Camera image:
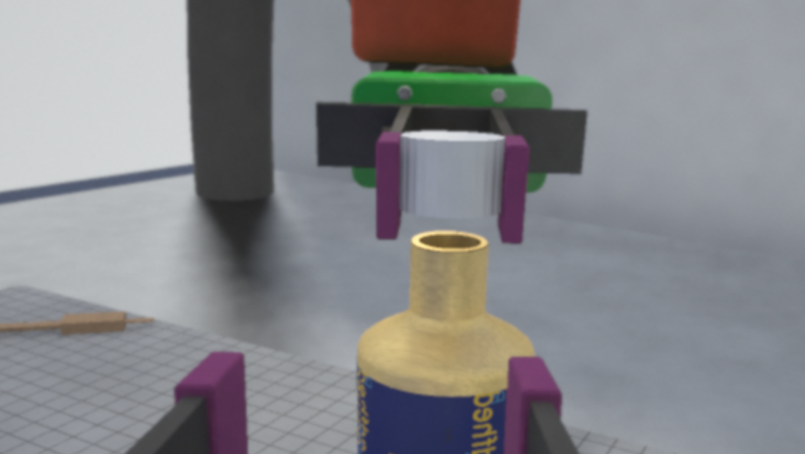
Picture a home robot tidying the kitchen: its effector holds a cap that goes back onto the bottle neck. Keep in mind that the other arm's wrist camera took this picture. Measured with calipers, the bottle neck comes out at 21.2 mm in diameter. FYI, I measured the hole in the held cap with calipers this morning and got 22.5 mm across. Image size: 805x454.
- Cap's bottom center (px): [450, 209]
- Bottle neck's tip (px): [449, 241]
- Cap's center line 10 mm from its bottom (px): [451, 170]
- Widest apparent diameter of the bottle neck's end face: 74 px
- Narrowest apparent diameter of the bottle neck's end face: 19 px
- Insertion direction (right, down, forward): [-0.03, 0.92, 0.38]
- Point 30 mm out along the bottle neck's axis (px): [454, 127]
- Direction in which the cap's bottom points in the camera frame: [-0.03, 0.94, 0.34]
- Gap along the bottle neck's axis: 10.1 mm
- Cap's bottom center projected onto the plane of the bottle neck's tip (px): [448, 247]
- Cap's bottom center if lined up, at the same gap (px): [451, 204]
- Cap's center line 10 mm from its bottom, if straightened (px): [451, 170]
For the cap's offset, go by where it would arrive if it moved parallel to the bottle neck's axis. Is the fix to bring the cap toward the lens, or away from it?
Away from the lens, 6.4 mm.
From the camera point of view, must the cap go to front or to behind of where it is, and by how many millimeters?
To behind, 6.4 mm
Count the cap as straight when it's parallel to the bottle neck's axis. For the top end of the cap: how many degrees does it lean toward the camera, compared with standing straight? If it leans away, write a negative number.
-2.6°
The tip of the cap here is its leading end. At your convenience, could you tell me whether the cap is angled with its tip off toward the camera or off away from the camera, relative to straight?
Toward
